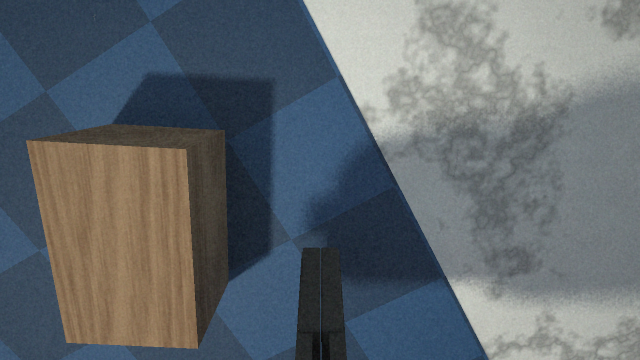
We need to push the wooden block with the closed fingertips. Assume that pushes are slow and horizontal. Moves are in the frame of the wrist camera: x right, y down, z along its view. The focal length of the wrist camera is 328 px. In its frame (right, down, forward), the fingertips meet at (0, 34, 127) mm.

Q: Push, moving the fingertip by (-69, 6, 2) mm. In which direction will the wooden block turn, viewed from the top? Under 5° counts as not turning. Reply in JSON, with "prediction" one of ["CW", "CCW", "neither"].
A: {"prediction": "CW"}
